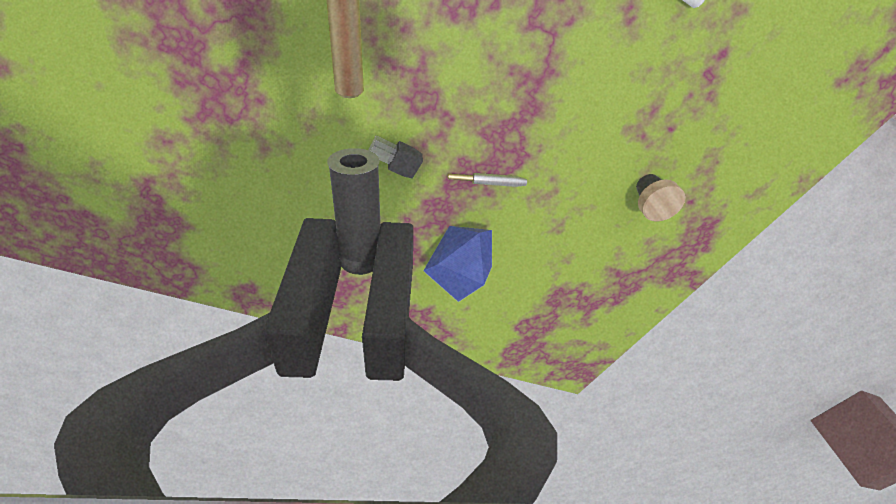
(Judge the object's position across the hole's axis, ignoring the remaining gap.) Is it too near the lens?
Yes

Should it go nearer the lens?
No

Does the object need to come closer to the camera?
No.
